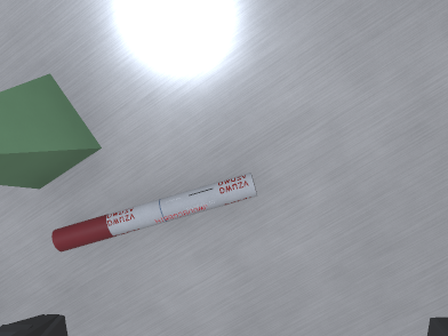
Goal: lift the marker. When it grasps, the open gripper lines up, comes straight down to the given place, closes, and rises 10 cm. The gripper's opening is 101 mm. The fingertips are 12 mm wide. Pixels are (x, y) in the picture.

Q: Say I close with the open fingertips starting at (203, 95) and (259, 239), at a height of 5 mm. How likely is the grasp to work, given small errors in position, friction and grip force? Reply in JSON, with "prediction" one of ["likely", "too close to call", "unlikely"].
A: {"prediction": "likely"}
